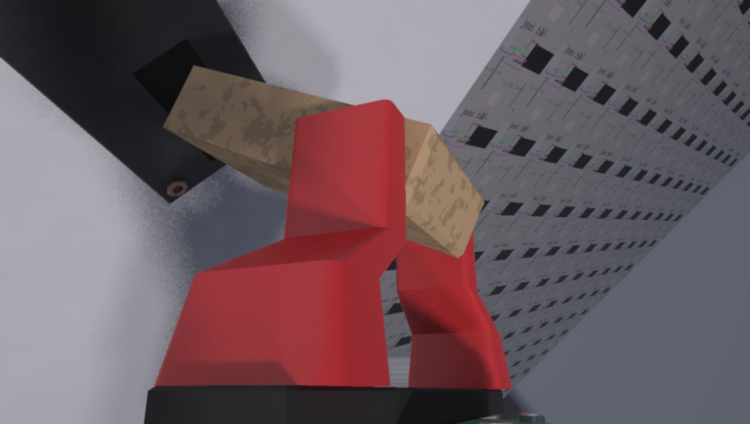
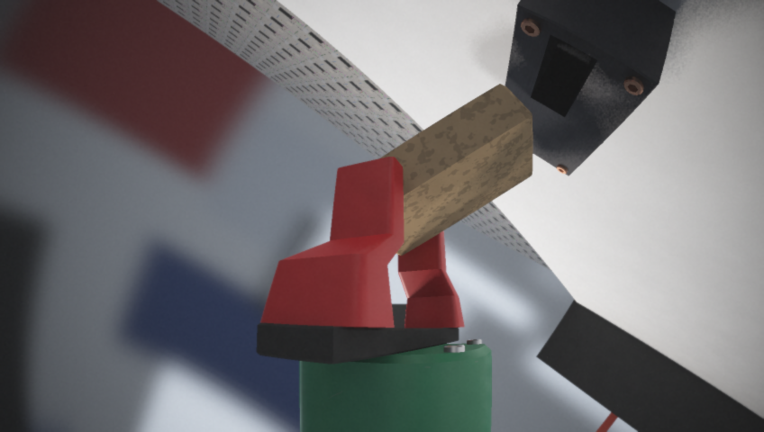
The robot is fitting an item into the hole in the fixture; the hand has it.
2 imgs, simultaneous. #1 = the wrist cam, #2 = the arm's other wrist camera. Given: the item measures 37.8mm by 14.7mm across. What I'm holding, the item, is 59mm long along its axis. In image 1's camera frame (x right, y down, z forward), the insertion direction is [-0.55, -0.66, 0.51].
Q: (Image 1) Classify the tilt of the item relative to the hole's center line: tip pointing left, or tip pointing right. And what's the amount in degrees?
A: left, 26°

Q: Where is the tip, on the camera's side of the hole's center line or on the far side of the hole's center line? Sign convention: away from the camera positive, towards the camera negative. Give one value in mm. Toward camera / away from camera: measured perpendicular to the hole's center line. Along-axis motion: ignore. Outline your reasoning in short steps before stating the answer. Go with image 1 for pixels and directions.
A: Image 1: tip at x=230, y=132, hole at x=199, y=106
Image 2: tip at x=521, y=132, hole at x=559, y=81
Let g be the gap along the axis, d the offset away from image 1's camera, and s the offset to the right in image 1
s ≈ 2.7 mm
In image 1 it looks 8.8 mm out along the axis: 0.64 g + 0.77 d - 0.01 s = 8.8
In image 2 it looks 21.2 mm out along the axis: 0.81 g - 0.59 d = 21.2
Solving: g = 21.5 mm, d = -6.4 mm
=> -6.4

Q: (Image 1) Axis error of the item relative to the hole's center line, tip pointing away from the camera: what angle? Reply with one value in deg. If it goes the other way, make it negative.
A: +6

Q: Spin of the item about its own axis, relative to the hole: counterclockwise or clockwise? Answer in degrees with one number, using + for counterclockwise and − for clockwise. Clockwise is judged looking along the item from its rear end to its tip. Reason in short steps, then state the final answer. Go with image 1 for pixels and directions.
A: Across its tip, its midline runs from x=219, y=155 to x=241, y=109
Matched to the hole, that would run from x=216, y=152 to x=245, y=113
So it's rolled about 14° counterclockwise
=> +14
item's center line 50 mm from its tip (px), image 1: x=409, y=189
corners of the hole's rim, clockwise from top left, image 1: x=132, y=73, x=185, y=38, x=252, y=132, x=210, y=161
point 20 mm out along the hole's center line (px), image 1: x=230, y=150
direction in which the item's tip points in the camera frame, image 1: [-0.83, -0.30, 0.47]
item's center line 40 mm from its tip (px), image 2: x=419, y=196
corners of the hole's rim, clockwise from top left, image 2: x=550, y=34, x=597, y=60, x=564, y=117, x=530, y=97
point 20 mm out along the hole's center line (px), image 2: x=535, y=125
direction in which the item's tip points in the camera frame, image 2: [0.83, -0.52, -0.20]
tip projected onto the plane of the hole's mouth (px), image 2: x=547, y=86
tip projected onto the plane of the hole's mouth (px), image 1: x=196, y=84
